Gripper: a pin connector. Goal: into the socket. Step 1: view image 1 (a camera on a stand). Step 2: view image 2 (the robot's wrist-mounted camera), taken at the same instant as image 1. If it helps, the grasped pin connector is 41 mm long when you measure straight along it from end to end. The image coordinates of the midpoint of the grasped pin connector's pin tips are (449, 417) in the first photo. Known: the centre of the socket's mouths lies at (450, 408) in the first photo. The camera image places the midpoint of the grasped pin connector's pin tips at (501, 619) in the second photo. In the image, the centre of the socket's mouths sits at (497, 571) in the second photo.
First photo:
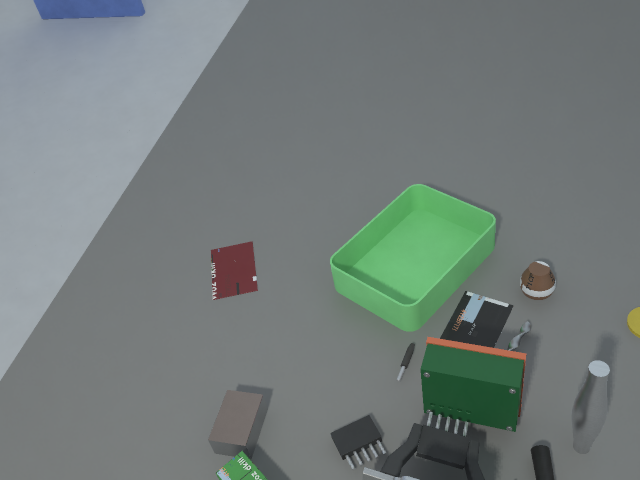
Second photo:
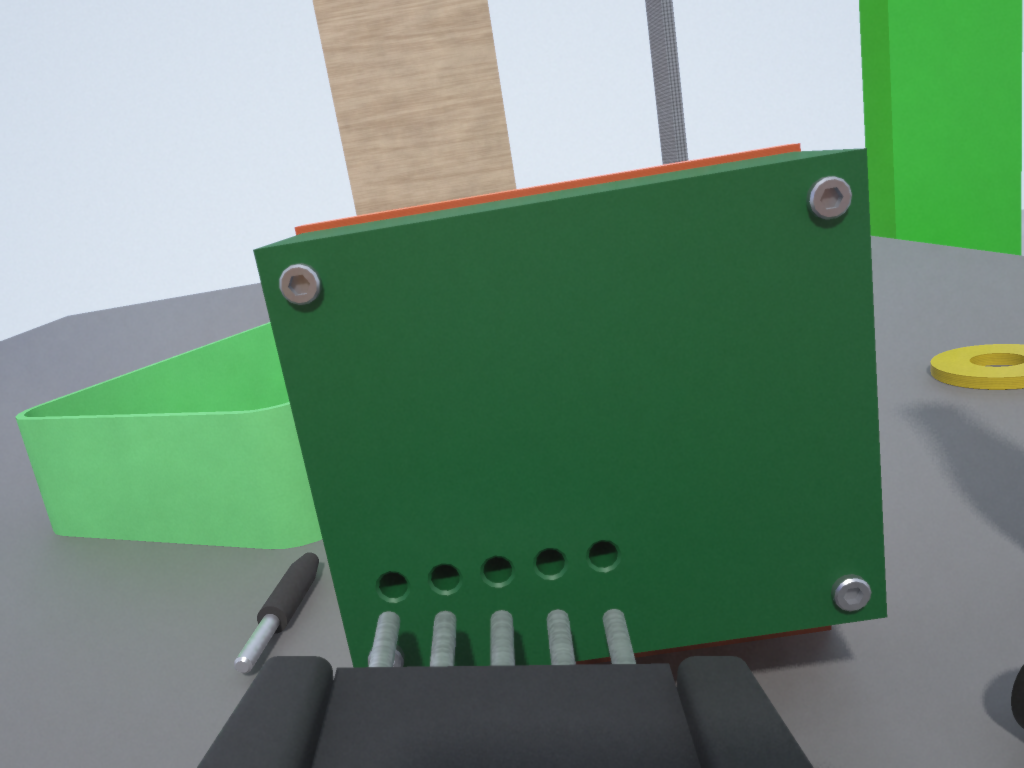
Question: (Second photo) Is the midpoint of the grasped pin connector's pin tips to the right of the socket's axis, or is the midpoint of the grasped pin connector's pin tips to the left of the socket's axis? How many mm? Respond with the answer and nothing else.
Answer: right, 0.7 mm
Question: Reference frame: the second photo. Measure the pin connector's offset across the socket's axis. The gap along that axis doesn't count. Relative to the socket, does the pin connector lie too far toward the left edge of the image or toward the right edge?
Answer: It lies too far toward the right edge.
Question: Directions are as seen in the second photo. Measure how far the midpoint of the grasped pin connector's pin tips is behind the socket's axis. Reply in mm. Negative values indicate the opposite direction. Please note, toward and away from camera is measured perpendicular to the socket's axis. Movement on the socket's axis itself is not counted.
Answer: 3.7
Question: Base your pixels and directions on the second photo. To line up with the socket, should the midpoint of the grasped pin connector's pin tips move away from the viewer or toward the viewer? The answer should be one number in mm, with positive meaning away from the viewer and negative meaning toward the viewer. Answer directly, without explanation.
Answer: -3.7
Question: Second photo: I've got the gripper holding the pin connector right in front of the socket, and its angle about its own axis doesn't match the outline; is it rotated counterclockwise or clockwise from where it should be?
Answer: It's rotated 9° clockwise from where it should be.
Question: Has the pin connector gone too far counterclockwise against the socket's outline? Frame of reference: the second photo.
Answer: No
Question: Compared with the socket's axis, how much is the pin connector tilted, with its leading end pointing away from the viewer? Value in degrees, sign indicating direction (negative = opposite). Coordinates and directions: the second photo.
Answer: -6
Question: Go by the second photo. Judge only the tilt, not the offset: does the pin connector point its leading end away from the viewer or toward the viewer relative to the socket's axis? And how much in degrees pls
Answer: toward, 6°
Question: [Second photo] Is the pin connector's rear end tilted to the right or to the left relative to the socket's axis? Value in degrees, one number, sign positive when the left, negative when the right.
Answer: -1
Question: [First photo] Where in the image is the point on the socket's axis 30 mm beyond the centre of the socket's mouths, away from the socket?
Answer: (443, 437)
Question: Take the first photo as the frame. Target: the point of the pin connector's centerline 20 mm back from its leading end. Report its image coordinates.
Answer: (444, 438)
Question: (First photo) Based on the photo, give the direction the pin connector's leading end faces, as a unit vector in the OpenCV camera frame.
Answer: [0.30, -0.76, 0.57]
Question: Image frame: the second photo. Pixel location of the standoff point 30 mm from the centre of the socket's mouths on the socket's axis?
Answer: (495, 696)
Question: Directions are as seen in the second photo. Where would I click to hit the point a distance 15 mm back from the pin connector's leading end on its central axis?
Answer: (503, 693)
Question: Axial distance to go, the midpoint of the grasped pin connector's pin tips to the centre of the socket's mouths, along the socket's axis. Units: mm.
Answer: 7.2 mm
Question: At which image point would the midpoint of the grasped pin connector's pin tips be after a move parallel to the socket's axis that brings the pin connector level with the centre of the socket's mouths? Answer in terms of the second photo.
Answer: (501, 593)
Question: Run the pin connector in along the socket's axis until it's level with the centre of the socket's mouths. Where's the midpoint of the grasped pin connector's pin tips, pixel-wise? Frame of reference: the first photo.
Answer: (450, 410)
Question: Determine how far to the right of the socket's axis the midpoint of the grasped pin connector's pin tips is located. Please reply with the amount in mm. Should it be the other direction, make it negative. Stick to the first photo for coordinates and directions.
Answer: 0.5
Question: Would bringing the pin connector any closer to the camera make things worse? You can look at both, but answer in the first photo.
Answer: No
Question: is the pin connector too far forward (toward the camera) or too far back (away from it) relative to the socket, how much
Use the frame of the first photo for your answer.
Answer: too far back, 3.7 mm
